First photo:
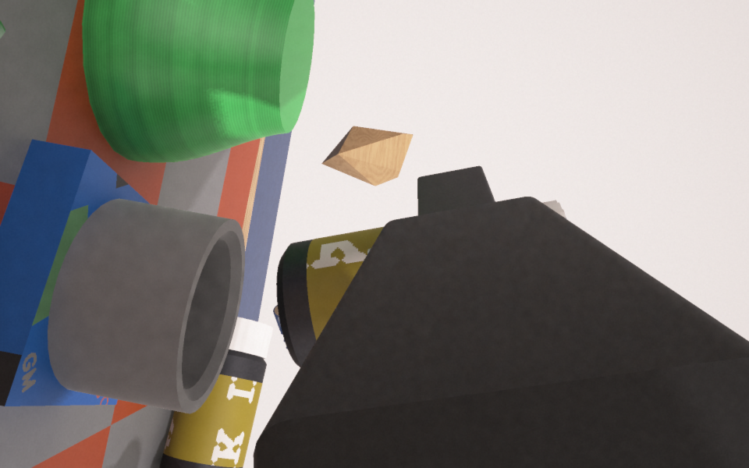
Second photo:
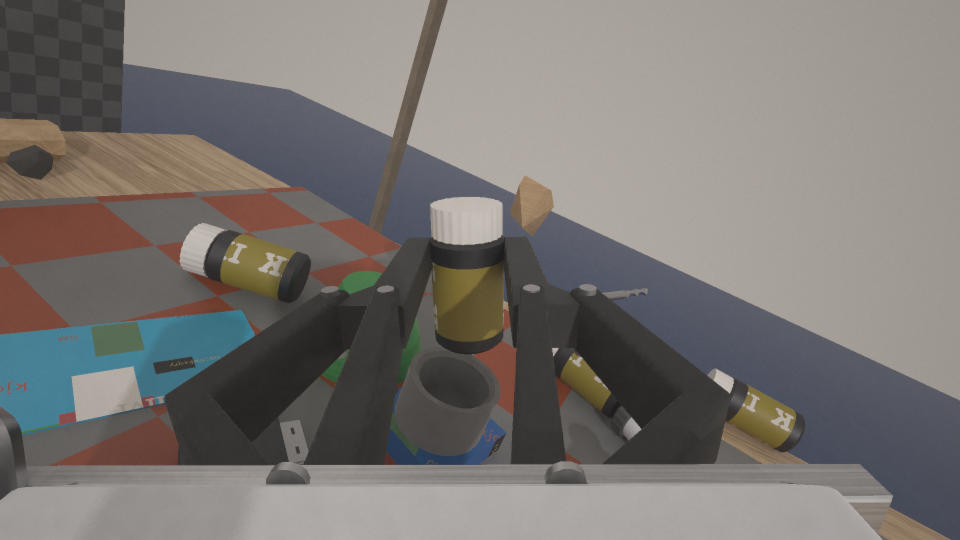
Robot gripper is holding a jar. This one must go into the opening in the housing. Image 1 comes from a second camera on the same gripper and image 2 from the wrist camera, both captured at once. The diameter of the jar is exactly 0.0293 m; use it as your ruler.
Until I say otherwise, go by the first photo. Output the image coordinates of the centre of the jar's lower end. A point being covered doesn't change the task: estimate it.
[295, 309]

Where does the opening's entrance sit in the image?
[215, 314]

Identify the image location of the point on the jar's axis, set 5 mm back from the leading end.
[317, 305]

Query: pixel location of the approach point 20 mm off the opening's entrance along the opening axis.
[308, 332]

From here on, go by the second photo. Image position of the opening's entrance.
[456, 377]

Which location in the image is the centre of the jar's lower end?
[469, 338]

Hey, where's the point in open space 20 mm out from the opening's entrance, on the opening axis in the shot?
[471, 340]

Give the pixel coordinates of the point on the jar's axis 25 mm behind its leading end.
[468, 285]

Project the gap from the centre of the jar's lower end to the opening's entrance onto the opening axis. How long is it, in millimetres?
15.4 mm

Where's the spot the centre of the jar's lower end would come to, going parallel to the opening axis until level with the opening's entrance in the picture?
[458, 366]

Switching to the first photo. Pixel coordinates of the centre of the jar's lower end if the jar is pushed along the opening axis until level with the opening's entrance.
[227, 296]

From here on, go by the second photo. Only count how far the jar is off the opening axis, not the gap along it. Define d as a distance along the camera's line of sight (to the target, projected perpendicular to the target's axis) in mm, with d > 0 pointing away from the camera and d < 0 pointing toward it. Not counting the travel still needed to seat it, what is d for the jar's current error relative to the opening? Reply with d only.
7.9

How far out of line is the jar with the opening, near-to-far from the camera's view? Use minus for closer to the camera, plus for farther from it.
+7.9 mm

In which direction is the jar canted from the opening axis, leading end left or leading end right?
Right

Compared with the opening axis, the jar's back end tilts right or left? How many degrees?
21.0 degrees left

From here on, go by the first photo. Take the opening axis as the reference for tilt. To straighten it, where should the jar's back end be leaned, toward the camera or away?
It should be leaned away from the camera.

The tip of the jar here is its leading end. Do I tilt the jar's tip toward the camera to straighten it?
Yes.

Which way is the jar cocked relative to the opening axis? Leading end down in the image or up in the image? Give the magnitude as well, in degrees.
18.9 degrees down

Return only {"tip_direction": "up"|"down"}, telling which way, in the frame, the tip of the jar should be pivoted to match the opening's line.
{"tip_direction": "up"}
